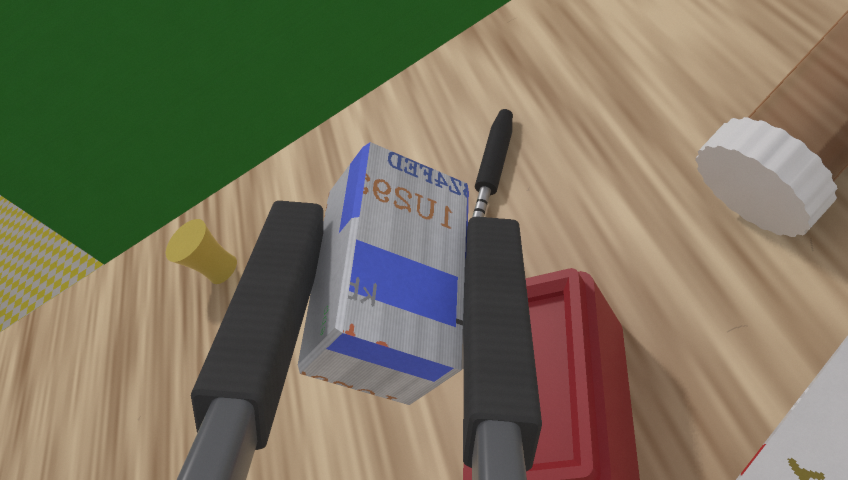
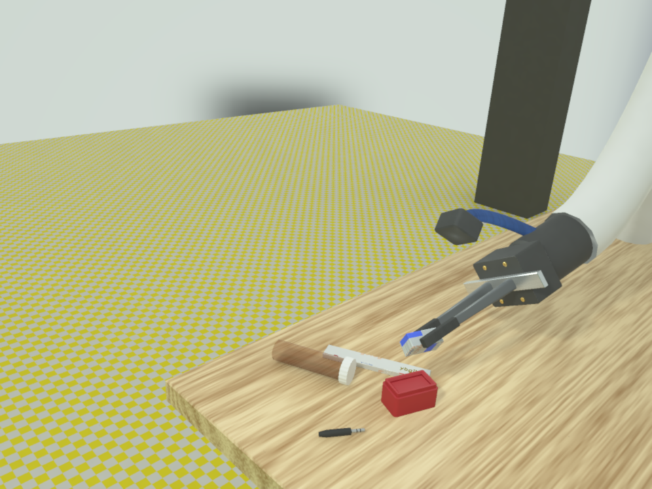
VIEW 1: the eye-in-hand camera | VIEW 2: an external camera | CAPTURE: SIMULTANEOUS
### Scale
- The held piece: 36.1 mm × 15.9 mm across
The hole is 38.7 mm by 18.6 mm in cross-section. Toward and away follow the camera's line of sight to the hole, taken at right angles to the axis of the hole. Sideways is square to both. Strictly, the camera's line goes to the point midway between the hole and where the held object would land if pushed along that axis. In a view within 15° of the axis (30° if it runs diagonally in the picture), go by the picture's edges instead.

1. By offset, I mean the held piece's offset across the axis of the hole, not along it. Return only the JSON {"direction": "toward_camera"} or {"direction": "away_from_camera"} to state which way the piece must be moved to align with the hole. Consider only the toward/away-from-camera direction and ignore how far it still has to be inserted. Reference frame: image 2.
{"direction": "toward_camera"}
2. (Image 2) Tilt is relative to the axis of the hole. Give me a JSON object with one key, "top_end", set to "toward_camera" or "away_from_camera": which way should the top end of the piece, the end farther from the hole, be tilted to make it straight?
{"top_end": "away_from_camera"}
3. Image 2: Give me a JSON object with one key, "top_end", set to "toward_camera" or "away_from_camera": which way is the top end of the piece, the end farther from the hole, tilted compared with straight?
{"top_end": "toward_camera"}
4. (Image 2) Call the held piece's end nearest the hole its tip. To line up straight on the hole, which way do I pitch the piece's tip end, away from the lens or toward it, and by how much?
Toward the lens, 26.5°
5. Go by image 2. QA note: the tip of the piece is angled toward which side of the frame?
Left
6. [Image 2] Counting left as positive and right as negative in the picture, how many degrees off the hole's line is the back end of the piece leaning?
-18.4°
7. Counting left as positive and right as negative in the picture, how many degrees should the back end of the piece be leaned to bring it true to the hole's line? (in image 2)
18.4°
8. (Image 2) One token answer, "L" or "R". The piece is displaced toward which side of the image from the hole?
R
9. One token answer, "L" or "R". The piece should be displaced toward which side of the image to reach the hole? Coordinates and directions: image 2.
L
